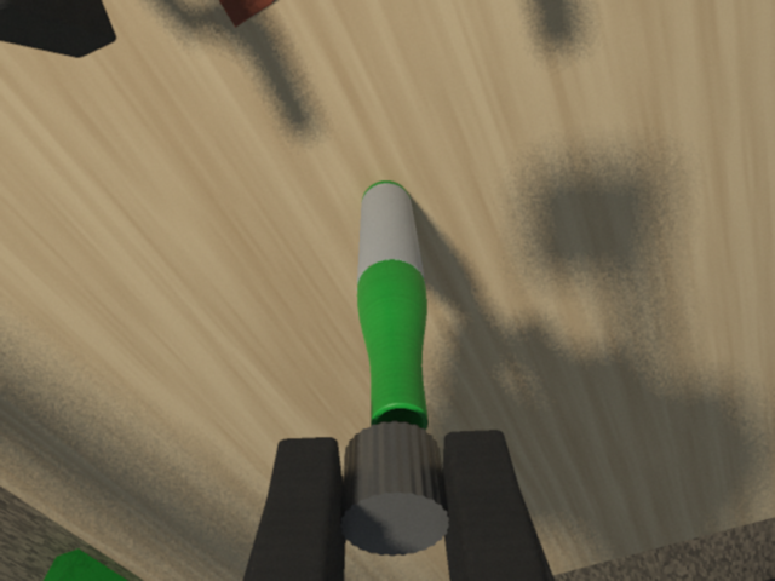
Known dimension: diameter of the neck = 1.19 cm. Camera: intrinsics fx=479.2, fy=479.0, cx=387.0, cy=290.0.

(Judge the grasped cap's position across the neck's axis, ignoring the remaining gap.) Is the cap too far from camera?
Yes
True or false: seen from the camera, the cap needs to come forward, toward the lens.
True
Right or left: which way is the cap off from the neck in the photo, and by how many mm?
Left, 1.8 mm
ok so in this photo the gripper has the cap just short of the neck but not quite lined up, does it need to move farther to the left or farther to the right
farther to the right
